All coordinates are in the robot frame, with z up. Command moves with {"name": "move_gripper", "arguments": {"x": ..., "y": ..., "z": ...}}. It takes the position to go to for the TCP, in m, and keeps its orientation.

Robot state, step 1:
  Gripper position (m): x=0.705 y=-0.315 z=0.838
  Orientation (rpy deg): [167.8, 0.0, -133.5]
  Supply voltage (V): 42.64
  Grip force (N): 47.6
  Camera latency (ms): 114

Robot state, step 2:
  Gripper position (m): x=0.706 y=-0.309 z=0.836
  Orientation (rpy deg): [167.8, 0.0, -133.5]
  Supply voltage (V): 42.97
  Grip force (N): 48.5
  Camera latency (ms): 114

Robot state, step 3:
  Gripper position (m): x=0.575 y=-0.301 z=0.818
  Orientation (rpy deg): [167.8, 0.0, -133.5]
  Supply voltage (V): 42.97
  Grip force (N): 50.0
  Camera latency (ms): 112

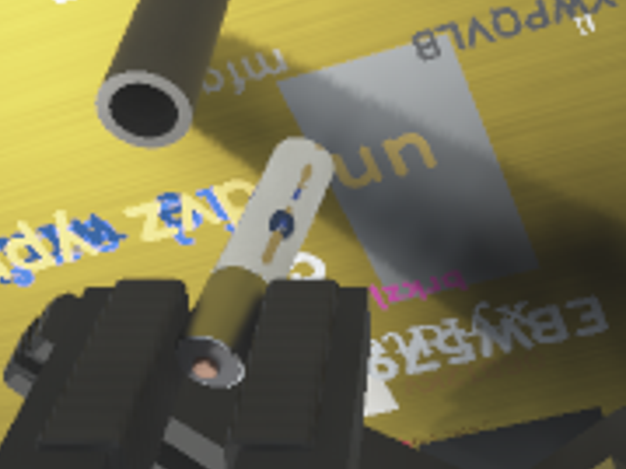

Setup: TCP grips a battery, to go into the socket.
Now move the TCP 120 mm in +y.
{"name": "move_gripper", "arguments": {"x": 0.575, "y": -0.181, "z": 0.818}}
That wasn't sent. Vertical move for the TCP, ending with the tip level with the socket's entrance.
{"name": "move_gripper", "arguments": {"x": 0.575, "y": -0.301, "z": 0.810}}
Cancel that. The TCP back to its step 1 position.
{"name": "move_gripper", "arguments": {"x": 0.705, "y": -0.315, "z": 0.838}}
